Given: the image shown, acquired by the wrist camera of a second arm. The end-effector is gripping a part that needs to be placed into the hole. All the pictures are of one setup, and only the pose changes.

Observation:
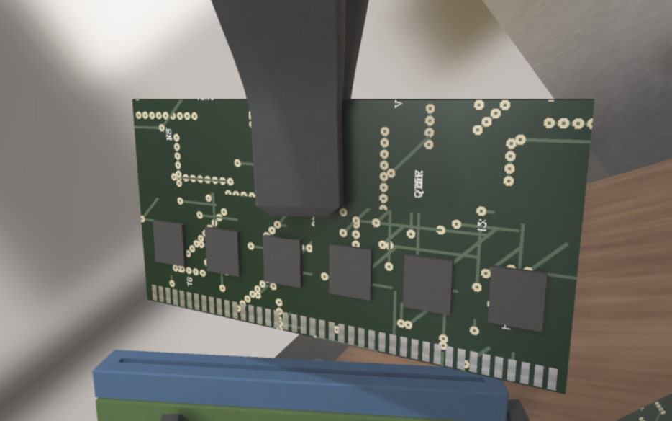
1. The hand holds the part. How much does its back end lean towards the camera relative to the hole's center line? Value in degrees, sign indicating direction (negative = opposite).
0
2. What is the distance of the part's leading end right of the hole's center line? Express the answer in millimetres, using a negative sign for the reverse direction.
5
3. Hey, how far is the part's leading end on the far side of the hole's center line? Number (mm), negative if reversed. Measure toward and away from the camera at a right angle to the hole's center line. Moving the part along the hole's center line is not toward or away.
-21
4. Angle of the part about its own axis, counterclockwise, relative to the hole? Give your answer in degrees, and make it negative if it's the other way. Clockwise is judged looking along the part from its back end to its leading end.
-21
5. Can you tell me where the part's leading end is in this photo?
[318, 336]
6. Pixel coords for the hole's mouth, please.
[295, 369]
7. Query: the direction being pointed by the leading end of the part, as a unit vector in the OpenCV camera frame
[0.00, 0.98, 0.21]

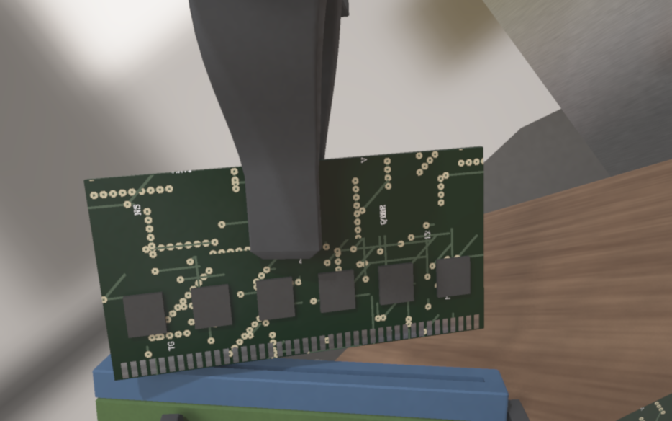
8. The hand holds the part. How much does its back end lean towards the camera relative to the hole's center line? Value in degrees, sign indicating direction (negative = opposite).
0
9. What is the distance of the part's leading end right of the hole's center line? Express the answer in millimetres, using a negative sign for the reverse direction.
3
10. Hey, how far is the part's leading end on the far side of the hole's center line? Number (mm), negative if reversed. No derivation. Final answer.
-1
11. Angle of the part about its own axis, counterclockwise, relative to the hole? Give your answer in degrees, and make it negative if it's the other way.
16
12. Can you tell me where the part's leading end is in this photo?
[309, 352]
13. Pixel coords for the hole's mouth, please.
[295, 369]
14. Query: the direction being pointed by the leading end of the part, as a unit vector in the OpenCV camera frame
[0.06, 0.98, 0.20]

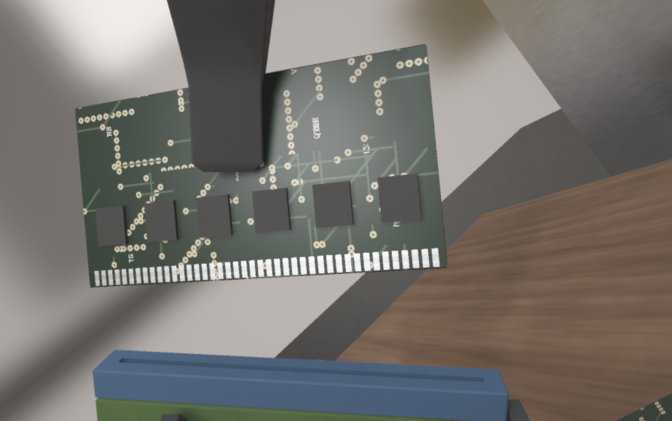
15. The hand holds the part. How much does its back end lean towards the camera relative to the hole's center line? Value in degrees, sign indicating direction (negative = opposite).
-13
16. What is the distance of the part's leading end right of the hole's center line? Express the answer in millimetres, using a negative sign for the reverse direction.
-10
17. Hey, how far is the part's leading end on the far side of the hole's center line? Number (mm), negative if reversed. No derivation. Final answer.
-1
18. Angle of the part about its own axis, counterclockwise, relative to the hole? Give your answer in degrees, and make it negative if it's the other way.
-11
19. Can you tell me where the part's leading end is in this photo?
[250, 278]
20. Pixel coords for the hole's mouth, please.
[295, 369]
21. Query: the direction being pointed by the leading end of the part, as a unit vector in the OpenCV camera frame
[0.09, 1.00, -0.02]

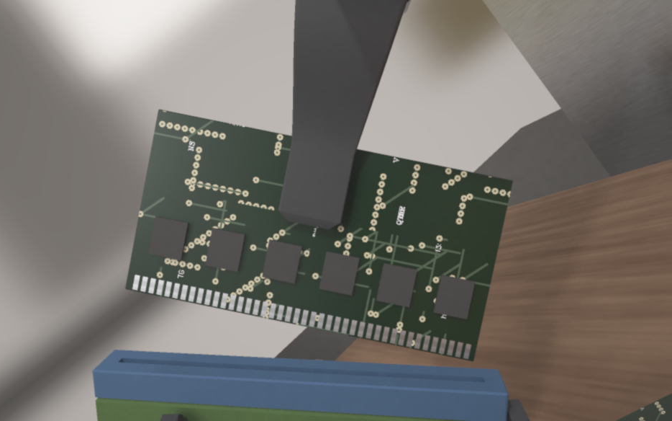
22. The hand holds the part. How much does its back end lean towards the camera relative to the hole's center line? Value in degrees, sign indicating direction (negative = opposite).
-8
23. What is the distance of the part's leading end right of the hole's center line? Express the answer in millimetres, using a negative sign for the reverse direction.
1
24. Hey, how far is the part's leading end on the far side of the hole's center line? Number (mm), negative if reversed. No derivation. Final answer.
6
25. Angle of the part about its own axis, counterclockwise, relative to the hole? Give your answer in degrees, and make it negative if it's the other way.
4
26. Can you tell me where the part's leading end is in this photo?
[298, 324]
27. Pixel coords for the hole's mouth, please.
[295, 369]
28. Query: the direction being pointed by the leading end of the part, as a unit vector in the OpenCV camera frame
[-0.20, 0.98, 0.05]

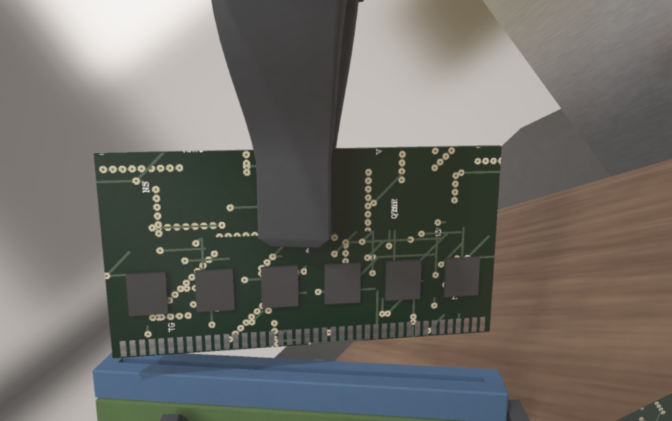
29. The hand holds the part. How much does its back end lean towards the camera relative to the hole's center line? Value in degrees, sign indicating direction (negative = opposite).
0
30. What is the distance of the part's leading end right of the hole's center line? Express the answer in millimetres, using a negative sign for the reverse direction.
4
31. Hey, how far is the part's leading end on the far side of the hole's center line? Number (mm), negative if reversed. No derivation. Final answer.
-2
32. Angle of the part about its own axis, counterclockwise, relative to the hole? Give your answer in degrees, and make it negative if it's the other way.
15
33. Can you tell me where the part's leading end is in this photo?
[310, 343]
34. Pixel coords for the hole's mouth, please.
[295, 369]
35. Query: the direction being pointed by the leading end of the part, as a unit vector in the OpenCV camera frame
[0.00, 0.98, 0.21]

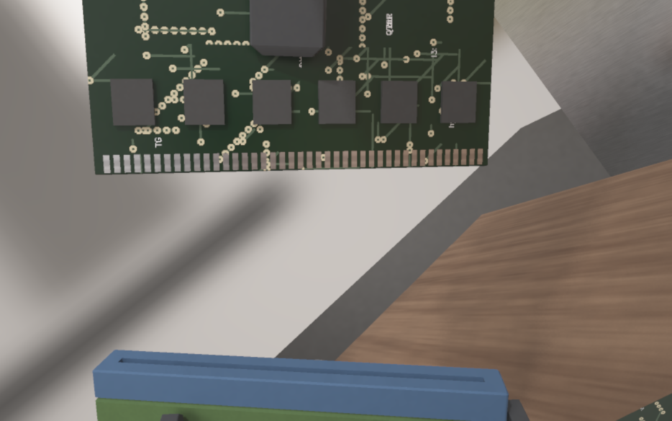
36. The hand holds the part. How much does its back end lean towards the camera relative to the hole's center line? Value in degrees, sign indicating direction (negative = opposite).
-3
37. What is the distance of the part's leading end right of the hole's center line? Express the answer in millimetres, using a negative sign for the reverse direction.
3
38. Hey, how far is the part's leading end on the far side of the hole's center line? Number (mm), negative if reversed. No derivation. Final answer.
1
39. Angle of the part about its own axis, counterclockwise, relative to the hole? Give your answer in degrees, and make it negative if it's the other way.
17
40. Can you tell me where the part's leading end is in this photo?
[303, 169]
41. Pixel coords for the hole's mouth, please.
[295, 369]
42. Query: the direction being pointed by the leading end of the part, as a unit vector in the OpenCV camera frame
[0.01, 0.99, 0.16]

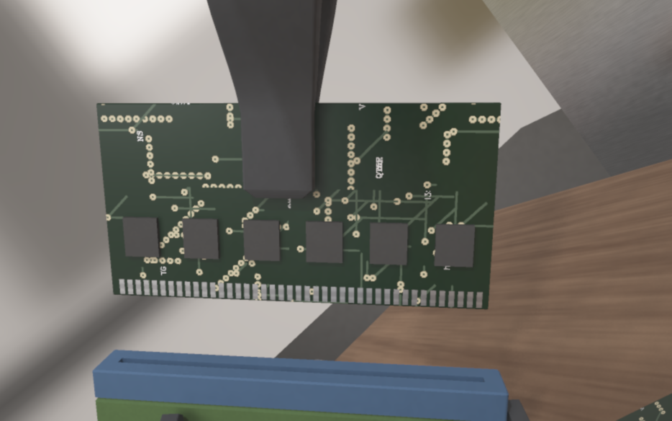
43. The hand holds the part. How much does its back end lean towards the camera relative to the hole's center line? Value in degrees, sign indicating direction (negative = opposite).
0
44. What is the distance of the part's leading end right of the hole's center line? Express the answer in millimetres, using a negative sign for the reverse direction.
0
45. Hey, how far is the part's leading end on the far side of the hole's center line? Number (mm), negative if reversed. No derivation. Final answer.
0
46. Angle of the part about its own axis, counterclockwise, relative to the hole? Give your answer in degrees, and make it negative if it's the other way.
0
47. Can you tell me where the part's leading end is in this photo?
[294, 300]
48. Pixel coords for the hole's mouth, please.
[295, 369]
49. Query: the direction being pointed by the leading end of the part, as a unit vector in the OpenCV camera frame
[0.00, 0.98, 0.21]
